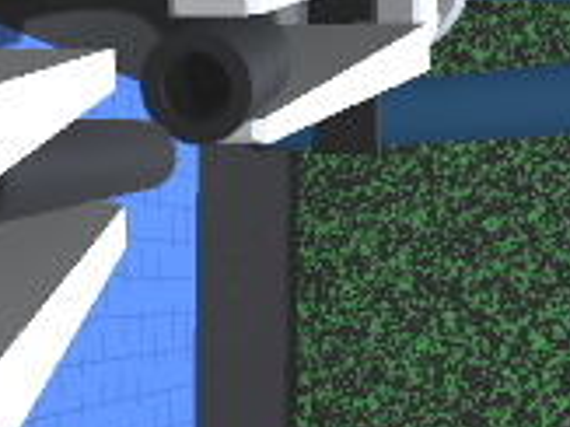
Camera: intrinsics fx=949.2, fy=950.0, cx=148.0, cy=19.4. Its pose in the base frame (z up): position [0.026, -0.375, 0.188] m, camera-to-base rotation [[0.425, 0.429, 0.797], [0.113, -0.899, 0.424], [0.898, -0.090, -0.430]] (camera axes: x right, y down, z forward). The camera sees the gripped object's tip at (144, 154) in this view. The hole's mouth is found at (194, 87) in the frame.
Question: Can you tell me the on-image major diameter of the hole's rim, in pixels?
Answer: 70
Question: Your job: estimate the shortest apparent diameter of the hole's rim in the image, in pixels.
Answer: 64
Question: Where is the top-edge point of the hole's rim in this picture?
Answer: (195, 53)
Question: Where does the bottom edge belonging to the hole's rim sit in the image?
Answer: (194, 121)
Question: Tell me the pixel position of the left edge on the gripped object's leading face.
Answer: (116, 151)
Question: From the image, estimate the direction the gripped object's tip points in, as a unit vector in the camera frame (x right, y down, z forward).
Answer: [0.29, 0.11, 0.95]
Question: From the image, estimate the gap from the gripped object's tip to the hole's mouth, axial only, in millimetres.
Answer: 8.7
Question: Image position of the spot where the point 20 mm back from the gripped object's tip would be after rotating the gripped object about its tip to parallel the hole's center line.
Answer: (84, 197)
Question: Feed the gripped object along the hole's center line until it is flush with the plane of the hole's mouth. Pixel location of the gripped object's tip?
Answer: (166, 139)
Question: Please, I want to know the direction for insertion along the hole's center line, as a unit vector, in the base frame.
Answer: [0.83, 0.55, -0.06]
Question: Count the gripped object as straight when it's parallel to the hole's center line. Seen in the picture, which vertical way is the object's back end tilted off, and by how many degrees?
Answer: Up, 13.8°
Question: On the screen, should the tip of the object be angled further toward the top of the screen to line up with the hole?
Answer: Yes
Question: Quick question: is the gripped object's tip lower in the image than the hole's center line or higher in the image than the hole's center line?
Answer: Lower
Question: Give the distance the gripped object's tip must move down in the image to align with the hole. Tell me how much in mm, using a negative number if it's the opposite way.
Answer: -8.2
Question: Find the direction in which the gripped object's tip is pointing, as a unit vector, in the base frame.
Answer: [0.93, 0.34, -0.16]
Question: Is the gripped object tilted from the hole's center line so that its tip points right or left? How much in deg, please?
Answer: 3.8° left
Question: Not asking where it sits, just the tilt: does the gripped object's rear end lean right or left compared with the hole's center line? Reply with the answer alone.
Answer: Right
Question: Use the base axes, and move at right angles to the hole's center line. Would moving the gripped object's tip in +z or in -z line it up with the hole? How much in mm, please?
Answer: 5.6 mm +z
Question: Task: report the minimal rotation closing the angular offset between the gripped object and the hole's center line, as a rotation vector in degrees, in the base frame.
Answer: [4, -4, 13]
